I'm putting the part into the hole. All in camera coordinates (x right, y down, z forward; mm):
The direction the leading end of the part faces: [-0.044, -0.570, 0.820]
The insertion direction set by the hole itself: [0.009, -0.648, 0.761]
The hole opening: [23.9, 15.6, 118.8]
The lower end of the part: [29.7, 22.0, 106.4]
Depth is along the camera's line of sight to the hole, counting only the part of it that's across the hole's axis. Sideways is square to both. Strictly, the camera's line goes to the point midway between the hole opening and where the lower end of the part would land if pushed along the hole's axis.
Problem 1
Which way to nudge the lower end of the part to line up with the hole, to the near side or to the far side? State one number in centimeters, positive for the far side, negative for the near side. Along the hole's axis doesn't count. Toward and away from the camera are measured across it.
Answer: 0.14
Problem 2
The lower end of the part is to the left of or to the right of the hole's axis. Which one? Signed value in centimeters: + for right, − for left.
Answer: 0.66
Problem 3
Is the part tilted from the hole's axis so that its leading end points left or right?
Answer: left
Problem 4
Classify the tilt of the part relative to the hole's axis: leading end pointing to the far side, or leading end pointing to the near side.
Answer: far side
